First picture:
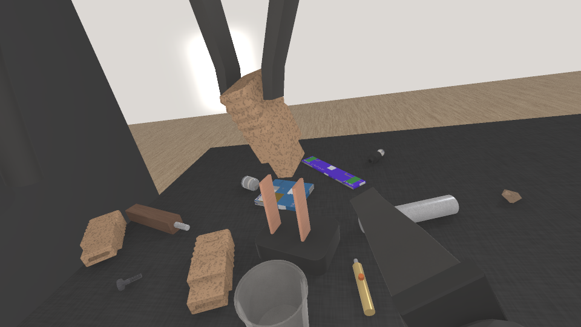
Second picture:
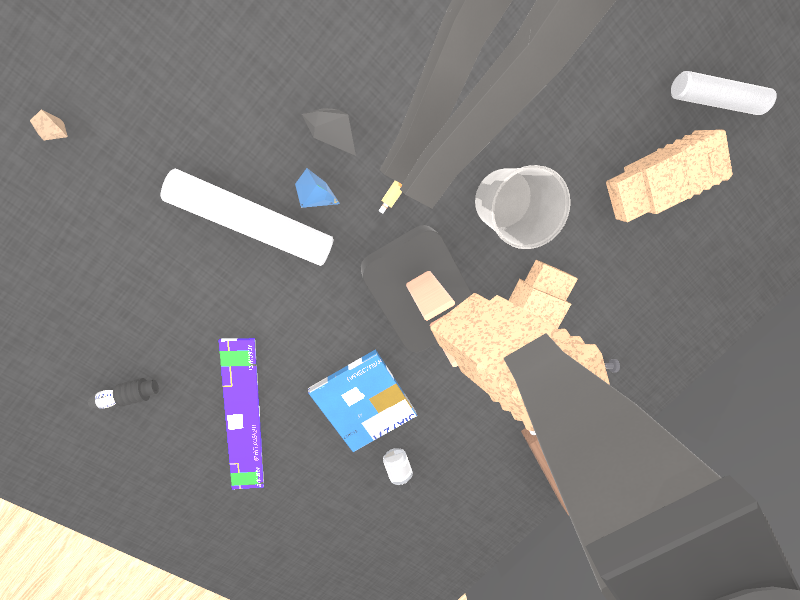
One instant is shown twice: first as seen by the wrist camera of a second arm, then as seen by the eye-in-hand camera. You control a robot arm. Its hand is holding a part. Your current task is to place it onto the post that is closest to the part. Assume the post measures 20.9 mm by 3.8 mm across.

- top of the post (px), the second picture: (439,310)
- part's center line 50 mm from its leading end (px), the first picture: (265,119)
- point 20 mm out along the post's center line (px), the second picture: (447,322)
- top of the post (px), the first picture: (297,183)
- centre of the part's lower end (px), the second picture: (457,319)

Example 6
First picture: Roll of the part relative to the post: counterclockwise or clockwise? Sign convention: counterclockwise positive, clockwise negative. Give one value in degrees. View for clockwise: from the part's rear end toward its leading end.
-0.3
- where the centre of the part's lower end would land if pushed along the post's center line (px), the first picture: (295,186)
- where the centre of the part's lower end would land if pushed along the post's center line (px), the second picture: (447,305)
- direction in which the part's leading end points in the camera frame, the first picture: [0.43, 0.74, 0.51]
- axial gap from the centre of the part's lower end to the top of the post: 22.5 mm
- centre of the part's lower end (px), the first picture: (291,165)
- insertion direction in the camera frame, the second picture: [-0.15, -0.33, 0.93]
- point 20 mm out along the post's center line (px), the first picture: (294,164)

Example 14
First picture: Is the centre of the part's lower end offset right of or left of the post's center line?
left
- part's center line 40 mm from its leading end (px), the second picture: (504,350)

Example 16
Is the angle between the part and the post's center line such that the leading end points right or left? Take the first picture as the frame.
right

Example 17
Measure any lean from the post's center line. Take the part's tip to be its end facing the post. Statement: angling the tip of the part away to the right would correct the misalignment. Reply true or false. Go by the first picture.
false

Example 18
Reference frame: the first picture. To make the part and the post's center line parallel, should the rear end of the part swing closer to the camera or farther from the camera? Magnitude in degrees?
farther, 7.1°

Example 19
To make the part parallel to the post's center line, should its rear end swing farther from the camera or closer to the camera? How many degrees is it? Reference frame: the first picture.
farther, 7.1°

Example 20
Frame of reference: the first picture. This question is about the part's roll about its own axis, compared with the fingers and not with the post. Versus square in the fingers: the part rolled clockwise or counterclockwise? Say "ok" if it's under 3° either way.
ok

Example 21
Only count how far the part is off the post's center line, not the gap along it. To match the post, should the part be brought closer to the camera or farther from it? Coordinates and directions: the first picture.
Farther

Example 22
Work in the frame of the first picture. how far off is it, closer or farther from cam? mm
closer, 4.8 mm

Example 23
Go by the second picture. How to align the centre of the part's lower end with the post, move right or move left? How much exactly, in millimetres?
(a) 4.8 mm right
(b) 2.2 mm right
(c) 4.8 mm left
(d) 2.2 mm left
c

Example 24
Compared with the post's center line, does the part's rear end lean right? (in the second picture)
yes

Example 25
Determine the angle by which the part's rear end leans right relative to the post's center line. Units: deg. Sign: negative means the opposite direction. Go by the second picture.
18.7
